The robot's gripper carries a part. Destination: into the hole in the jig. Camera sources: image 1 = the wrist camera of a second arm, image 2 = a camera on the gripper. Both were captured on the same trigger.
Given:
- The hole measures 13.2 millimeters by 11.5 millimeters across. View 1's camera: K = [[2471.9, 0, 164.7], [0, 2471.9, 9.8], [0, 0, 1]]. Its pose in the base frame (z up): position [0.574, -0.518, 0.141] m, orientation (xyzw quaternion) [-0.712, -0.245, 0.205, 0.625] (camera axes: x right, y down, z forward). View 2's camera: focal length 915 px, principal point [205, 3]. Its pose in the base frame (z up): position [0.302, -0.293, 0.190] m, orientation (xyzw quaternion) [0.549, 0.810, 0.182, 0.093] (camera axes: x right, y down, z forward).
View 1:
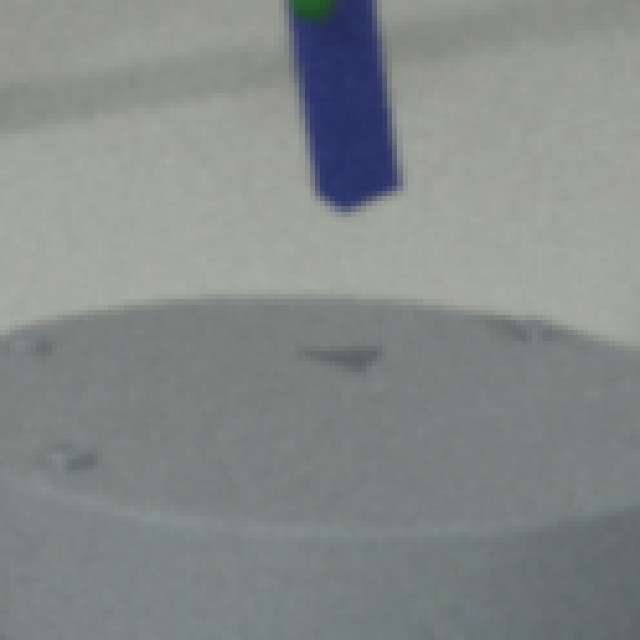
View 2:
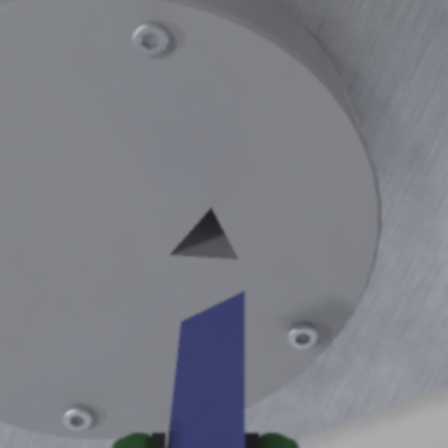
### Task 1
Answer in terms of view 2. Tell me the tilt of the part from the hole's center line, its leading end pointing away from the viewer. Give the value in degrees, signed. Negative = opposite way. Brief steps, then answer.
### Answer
If it were straight, the part would be seen about 43° from end-on
It's seen about 34° from end-on
Its rear end leans 43 - 34 = 9° toward the viewer, so its leading end points away from the viewer
Answer: 9
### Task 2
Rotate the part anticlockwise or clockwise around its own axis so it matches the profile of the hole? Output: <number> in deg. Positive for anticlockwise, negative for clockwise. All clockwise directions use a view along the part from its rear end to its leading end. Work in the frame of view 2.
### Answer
24
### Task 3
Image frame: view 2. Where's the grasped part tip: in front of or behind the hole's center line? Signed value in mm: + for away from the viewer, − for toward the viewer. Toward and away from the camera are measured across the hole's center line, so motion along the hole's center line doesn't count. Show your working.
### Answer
View 2: leading end at [223, 322], hole at [206, 240]
View 1: leading end at [353, 199], hole at [347, 357]
Let g be the gap along the axis, d the offset away from view 2's camera, and s the offset to the right in view 2
s ≈ 1.7 mm
In view 2 it looks 13.3 mm out along the axis: 0.62 g + 0.79 d - 0.01 s = 13.3
In view 1 it looks 20.9 mm out along the axis: 0.96 g - 0.03 d + 0.27 s = 20.9
Solving: g = 21.3 mm, d = 0.1 mm
Answer: 0.1
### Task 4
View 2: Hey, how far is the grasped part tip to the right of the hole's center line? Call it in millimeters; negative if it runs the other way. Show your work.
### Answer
Leading end at [223, 322], hole at [206, 240]
Gap along the axis ≈ 21.3 mm
Pushed straight in, it lands at [215, 240]
Its miss has a component of 8.9 px to the right
Scale that way ≈ 5.36 px/mm
Offset = 8.9 / 5.36 = 1.7 mm
Answer: 1.7
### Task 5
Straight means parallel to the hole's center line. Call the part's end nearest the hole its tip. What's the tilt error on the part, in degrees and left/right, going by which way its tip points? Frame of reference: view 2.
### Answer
4° right
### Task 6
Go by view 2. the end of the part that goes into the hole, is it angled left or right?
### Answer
right
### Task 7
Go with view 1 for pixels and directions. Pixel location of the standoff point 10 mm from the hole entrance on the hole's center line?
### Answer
[349, 284]
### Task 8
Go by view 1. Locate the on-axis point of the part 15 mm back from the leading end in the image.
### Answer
[337, 91]
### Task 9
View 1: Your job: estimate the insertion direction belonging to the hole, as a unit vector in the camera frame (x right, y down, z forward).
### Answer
[-0.01, 0.99, 0.13]
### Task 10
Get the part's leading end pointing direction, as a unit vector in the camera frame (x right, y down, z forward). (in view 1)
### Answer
[0.16, 0.97, 0.18]
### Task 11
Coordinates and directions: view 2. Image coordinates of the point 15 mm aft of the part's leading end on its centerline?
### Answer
[220, 381]
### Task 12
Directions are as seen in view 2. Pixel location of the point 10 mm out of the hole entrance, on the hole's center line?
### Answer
[209, 276]
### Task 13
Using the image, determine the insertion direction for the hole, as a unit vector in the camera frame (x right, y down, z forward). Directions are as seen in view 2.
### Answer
[-0.05, -0.40, 0.92]
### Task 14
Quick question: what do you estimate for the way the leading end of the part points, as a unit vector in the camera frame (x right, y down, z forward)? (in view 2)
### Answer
[0.04, -0.25, 0.97]
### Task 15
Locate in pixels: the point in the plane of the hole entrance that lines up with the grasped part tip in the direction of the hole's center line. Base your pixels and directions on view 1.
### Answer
[350, 354]
